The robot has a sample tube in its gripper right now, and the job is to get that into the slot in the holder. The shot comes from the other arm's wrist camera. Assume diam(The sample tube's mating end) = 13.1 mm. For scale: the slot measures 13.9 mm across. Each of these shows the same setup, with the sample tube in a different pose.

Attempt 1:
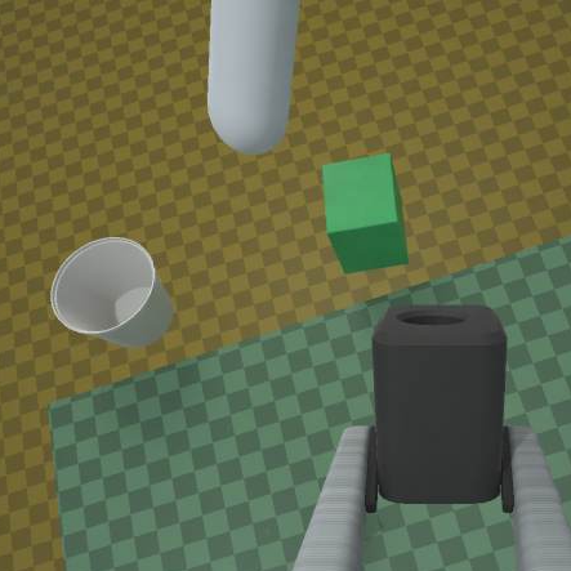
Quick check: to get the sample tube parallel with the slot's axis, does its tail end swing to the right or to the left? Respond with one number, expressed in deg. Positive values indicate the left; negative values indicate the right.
13
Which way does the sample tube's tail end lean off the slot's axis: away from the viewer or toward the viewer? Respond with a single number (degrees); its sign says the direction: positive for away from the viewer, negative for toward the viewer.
-10
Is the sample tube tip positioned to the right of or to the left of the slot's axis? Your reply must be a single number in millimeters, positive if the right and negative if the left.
-34.2
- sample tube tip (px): (245,152)
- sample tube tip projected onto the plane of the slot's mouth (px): (267,328)

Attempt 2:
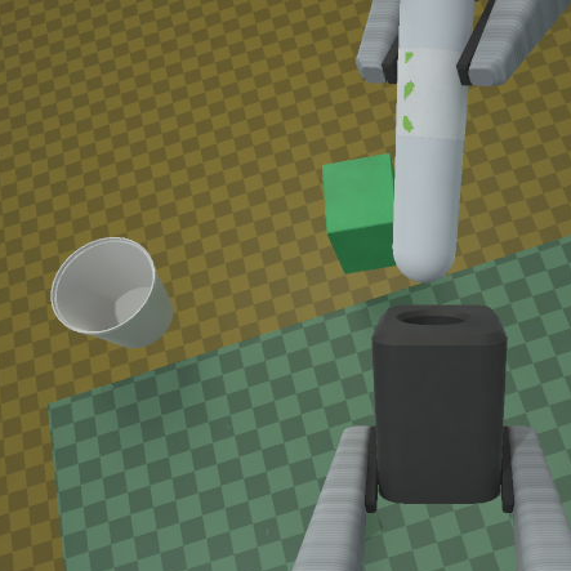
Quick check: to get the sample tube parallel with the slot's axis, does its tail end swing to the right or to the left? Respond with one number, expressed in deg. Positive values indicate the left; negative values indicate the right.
4
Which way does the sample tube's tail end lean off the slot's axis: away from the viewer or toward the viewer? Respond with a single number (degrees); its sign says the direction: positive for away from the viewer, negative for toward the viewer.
-2
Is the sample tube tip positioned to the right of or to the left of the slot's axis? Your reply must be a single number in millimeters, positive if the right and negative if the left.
-2.2
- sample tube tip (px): (422,281)
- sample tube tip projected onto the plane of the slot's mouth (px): (423,315)

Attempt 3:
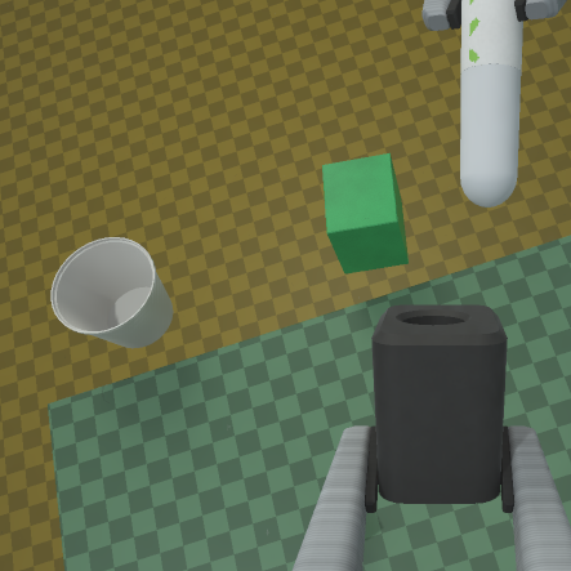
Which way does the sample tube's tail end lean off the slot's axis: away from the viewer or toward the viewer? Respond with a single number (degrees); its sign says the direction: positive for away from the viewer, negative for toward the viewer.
8
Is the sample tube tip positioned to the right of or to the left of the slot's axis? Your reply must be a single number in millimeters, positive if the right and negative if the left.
11.8
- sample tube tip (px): (488,206)
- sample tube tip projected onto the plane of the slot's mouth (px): (485,299)

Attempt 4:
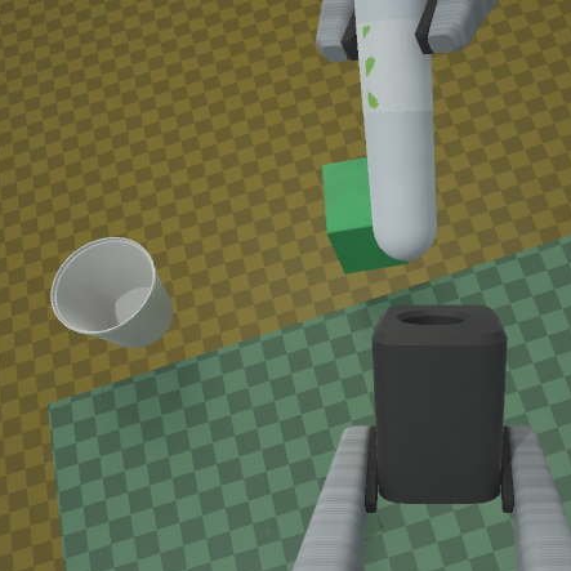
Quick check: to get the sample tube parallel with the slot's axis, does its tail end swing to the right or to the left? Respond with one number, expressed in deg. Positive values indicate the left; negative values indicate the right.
-2
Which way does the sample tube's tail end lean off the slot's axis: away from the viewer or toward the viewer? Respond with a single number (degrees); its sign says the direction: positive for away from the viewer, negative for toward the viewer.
-5
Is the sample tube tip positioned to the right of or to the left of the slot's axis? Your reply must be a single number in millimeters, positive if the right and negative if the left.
-5.5
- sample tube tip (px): (406,259)
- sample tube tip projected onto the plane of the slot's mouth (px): (407,314)
